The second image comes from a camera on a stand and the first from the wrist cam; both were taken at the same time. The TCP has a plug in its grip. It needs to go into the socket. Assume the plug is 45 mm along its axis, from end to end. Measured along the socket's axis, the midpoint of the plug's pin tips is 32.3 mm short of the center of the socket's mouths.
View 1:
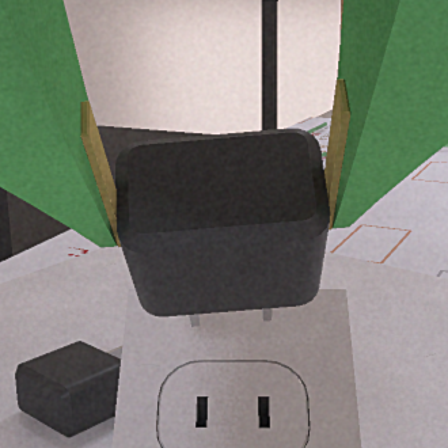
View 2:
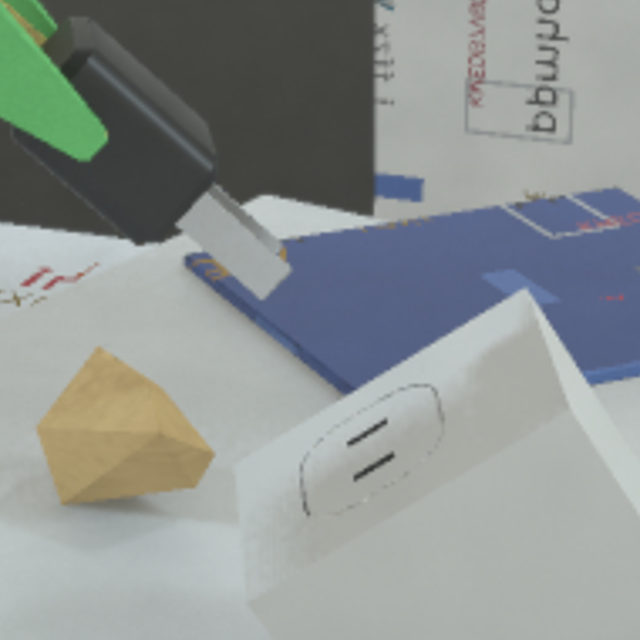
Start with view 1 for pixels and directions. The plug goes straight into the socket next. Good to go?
Not yet. Swing the plug's rear end 14° to the far side, pivoting on its tip. Twist it 5° clockwise, as seen from its rear end. Move the plug 3 mm to the near side. Then slide it straight in.
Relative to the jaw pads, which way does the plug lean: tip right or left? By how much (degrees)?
0°
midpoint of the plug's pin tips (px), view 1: [230, 307]
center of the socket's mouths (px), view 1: [232, 412]
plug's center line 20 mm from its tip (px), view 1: [226, 261]
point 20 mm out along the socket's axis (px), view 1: [231, 359]
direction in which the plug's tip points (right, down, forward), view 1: [0.06, 0.45, 0.89]
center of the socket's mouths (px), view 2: [370, 449]
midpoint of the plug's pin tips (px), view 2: [273, 272]
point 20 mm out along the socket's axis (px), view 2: [300, 347]
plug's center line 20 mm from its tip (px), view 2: [172, 183]
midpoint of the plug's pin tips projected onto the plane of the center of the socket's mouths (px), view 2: [388, 439]
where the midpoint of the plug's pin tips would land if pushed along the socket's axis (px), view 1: [233, 398]
